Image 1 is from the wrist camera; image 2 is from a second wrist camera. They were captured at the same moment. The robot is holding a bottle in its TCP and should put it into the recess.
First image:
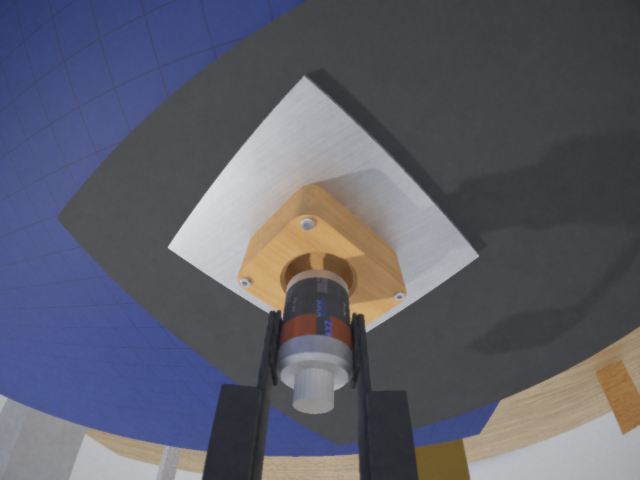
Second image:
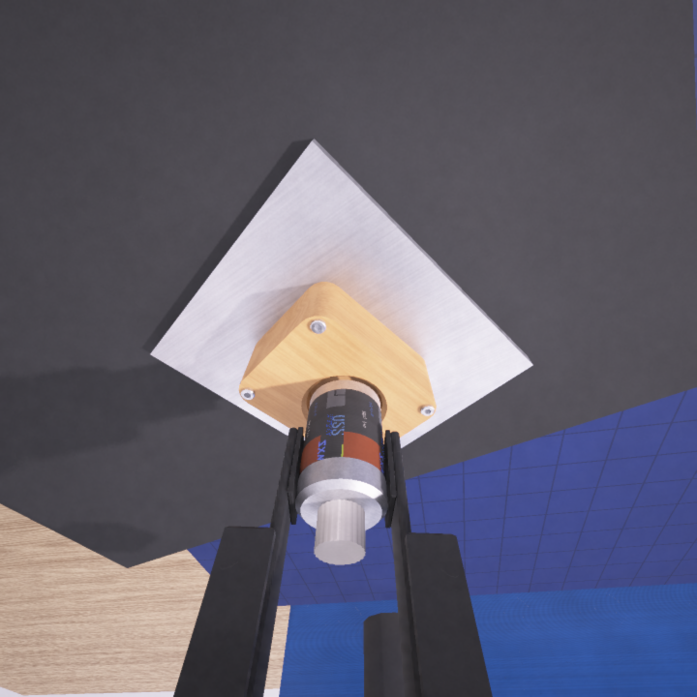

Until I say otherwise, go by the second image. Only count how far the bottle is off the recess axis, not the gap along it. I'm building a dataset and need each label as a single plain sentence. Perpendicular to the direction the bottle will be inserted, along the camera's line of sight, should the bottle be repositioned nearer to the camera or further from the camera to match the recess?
It should be repositioned further from the camera.

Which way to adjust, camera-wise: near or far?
Far.
